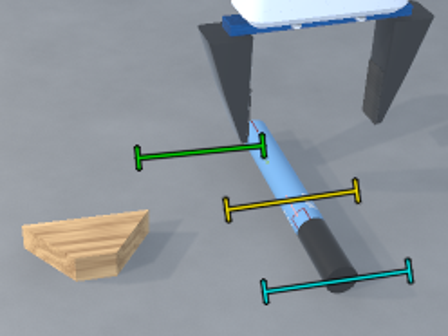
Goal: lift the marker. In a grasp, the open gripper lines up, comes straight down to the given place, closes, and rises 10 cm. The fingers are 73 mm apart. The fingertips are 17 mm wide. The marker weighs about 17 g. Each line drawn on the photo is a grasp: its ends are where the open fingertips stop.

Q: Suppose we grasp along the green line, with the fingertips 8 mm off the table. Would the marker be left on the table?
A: Yes.
